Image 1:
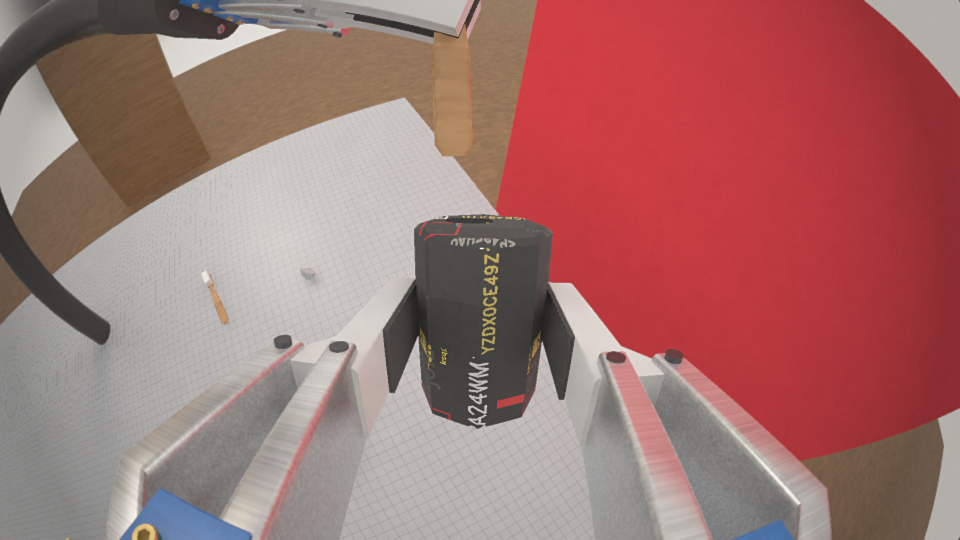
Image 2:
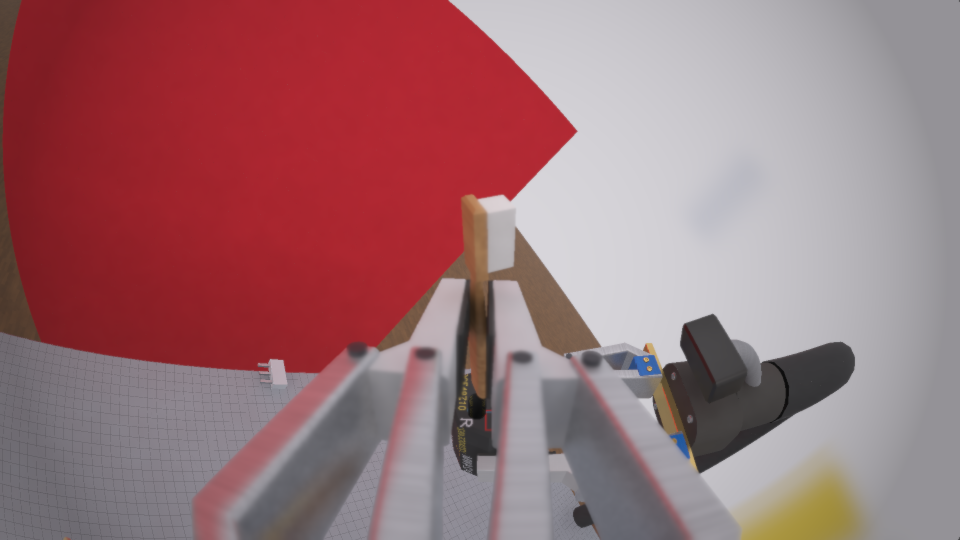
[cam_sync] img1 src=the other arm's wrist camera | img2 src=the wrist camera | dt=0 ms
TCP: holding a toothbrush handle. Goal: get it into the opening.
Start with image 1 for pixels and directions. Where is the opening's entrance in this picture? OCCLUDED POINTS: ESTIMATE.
(469, 220)
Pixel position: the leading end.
(454, 156)
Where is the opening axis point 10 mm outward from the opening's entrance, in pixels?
(469, 192)
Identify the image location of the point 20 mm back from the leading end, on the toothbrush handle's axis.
(452, 99)
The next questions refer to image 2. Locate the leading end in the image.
(480, 391)
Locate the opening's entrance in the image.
(477, 406)
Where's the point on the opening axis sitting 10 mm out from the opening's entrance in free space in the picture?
(477, 396)
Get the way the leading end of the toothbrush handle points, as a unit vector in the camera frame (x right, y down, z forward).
[0.03, 0.78, 0.63]
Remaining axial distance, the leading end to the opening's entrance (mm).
22.7 mm
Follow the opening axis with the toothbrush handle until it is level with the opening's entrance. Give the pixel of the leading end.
(480, 414)
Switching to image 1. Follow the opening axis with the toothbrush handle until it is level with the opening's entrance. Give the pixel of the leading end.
(453, 221)
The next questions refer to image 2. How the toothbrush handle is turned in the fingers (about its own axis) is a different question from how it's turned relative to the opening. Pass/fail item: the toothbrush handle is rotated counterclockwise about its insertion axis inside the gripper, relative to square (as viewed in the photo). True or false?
True
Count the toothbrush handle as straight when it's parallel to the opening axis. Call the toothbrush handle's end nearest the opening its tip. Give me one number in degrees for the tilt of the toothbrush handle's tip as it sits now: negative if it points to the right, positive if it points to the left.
-1.8°
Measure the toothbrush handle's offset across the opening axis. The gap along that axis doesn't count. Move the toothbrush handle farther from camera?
Yes
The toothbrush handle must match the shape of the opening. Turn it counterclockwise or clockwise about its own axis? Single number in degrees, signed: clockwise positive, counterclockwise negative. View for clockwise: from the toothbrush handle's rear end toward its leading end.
21.9
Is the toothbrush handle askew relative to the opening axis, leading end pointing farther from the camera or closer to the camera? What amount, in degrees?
3.1 deg farther
